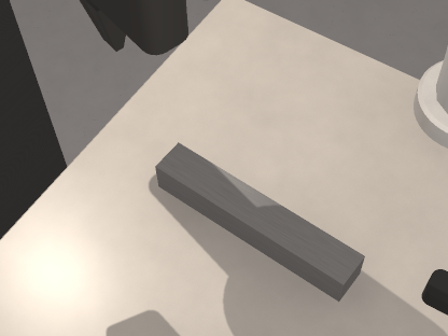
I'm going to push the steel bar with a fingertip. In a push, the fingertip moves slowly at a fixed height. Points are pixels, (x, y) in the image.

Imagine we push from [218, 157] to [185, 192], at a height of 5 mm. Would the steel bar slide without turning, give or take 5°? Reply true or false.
false
